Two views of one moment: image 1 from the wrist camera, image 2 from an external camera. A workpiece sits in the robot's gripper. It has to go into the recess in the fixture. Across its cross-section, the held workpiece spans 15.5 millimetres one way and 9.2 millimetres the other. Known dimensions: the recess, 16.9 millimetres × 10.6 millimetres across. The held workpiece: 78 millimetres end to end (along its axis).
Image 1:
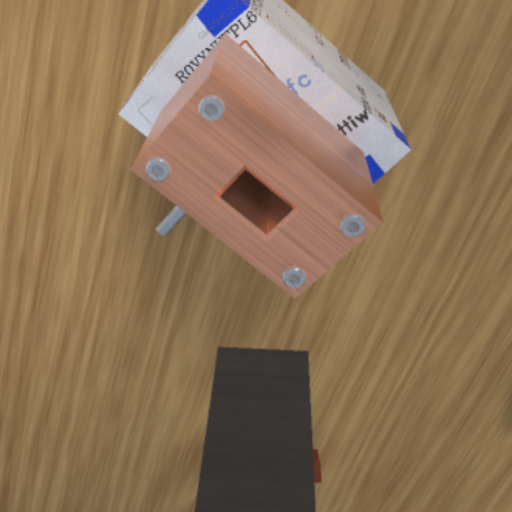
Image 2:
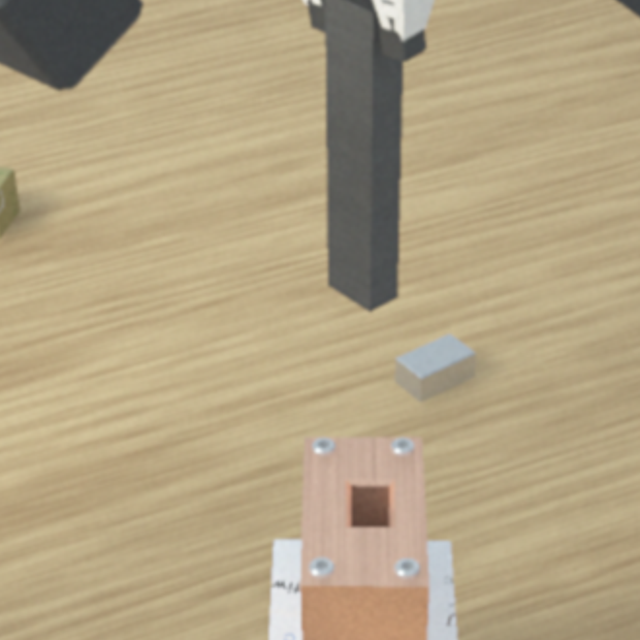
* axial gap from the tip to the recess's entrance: 67.2 mm
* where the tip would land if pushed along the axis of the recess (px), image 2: (361,496)
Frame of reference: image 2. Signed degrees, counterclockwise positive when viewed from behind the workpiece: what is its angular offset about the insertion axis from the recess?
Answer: +42
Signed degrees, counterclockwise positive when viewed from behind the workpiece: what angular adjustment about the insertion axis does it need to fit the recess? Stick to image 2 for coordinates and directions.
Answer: -42
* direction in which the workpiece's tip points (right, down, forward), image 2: [0.07, 0.77, 0.64]
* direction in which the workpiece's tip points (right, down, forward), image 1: [0.16, -0.47, 0.87]
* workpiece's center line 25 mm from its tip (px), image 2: (363,204)
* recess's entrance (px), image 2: (370,502)
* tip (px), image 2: (362,292)
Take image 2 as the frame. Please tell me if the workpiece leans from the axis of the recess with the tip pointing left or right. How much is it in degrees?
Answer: 0°
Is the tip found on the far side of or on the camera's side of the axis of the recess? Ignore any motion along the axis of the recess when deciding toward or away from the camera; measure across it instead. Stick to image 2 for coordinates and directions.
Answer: far side
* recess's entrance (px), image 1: (256,204)
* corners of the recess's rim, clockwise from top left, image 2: (350,481), (389,482), (391,524), (350,524)
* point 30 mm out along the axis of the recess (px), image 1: (251,262)
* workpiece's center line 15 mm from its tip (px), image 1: (259,430)
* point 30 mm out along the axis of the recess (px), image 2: (371,416)
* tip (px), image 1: (262,369)
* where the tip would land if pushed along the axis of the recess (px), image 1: (270,204)
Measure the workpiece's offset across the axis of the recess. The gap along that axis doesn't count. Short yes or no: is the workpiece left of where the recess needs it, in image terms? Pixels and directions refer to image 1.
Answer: No
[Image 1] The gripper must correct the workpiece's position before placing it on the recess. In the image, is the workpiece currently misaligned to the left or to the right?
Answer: To the right
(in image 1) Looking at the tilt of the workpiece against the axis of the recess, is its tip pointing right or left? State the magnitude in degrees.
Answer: 0°
